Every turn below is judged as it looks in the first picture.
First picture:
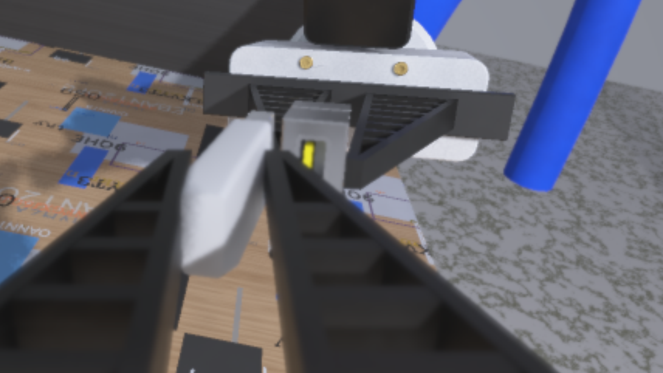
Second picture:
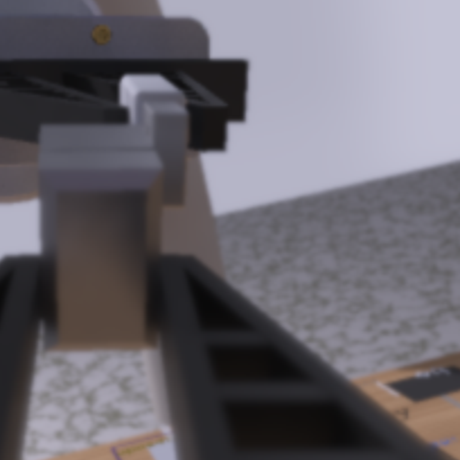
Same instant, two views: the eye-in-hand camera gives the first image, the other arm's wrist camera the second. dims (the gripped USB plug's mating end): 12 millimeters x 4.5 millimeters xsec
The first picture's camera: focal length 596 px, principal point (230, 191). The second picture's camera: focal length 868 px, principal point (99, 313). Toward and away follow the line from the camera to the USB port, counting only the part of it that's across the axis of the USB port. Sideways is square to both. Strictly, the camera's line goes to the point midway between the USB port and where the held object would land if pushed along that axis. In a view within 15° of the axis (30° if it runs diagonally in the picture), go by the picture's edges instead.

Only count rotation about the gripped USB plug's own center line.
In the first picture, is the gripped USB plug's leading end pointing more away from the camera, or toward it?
away
